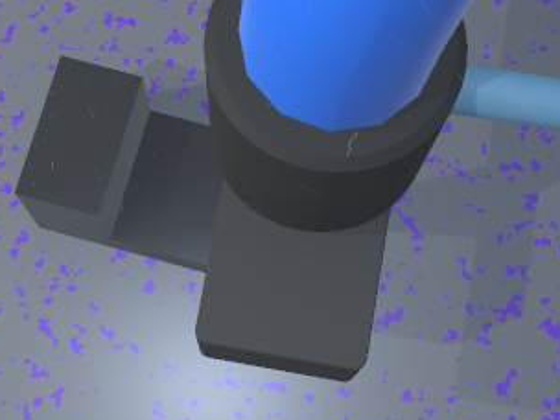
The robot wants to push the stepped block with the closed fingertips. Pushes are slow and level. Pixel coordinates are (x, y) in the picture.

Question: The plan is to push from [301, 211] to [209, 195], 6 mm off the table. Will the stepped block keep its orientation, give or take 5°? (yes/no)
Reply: yes

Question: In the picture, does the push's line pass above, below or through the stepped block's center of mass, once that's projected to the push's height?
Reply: Through it

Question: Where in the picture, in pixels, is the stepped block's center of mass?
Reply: [118, 167]

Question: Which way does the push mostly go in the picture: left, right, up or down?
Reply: left
